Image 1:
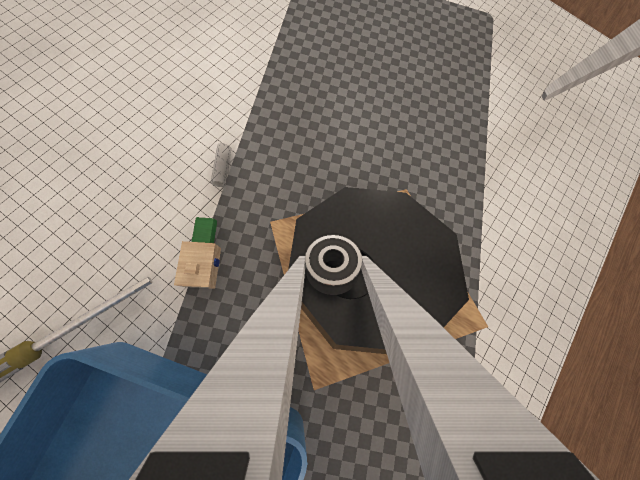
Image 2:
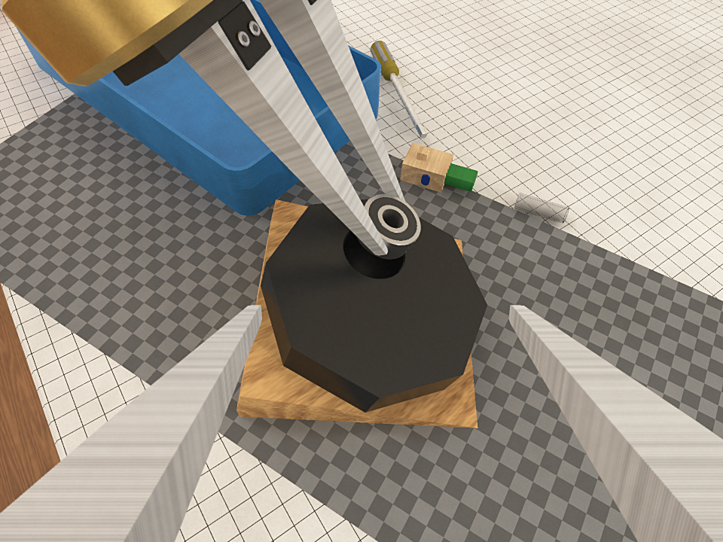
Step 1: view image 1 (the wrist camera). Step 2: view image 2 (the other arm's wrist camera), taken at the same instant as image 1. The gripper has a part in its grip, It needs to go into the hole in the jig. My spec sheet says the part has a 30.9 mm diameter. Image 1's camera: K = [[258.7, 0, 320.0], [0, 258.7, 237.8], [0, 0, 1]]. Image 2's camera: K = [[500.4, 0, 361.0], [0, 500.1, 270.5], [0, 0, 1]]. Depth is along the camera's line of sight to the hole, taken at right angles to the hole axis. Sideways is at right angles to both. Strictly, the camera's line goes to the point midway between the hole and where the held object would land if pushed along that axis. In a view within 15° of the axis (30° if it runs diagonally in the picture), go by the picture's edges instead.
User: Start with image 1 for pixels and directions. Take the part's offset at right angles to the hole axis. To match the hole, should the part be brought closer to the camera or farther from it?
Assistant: Farther
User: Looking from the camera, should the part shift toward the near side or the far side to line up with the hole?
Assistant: Far side
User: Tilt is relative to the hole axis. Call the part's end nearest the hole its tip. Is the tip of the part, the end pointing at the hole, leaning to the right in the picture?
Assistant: Yes
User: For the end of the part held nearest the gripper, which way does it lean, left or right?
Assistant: left
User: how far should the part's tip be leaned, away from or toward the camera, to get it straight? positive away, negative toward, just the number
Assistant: +4°
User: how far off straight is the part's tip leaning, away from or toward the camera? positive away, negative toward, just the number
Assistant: -4°
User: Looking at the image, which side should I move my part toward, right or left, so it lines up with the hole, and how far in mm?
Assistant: Right, 9.8 mm
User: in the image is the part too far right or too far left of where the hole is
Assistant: too far left
